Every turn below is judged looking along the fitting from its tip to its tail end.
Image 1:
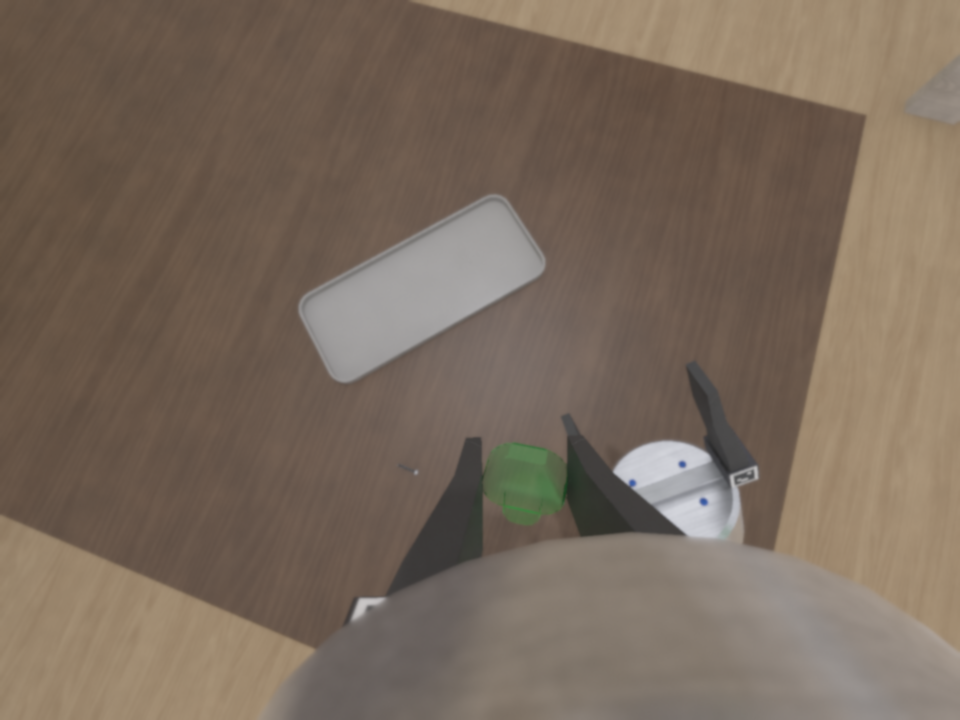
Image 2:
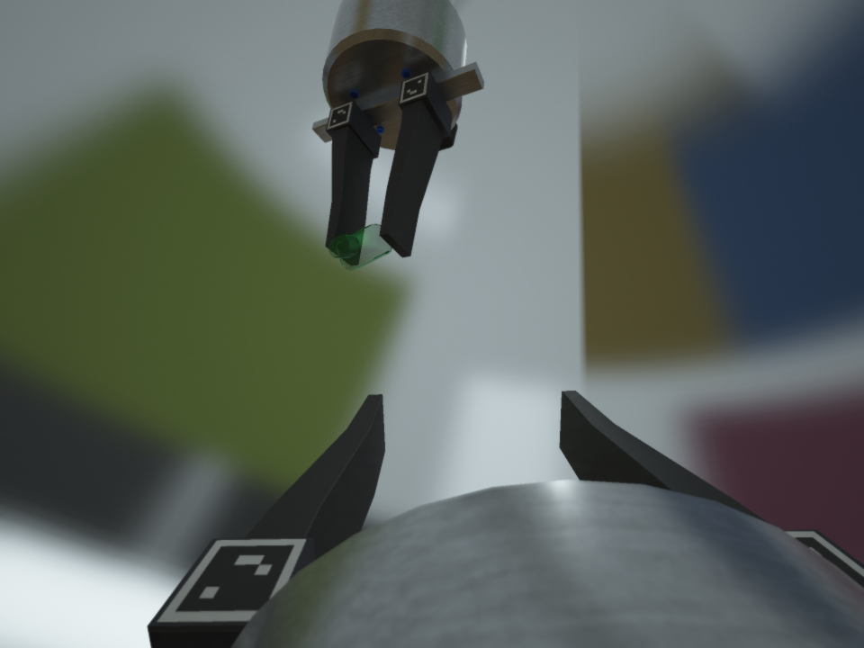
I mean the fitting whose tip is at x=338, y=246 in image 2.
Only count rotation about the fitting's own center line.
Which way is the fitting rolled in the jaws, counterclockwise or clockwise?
counterclockwise
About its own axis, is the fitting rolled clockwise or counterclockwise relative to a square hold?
counterclockwise
